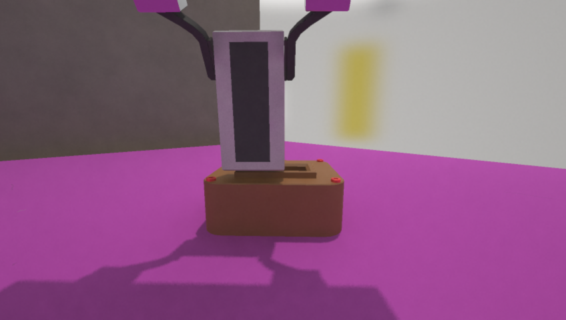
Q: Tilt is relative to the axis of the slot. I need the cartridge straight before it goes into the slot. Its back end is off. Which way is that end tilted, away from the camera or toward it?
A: Toward the camera.

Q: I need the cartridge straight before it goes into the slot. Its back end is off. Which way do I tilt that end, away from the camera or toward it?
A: Away from the camera.

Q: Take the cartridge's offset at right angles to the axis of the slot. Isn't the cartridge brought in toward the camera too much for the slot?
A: Yes

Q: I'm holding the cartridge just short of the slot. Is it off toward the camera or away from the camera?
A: It's off toward the camera.

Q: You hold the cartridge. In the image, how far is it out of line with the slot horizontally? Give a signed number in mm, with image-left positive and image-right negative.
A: +12.1 mm

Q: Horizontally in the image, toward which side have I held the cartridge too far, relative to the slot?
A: The left.
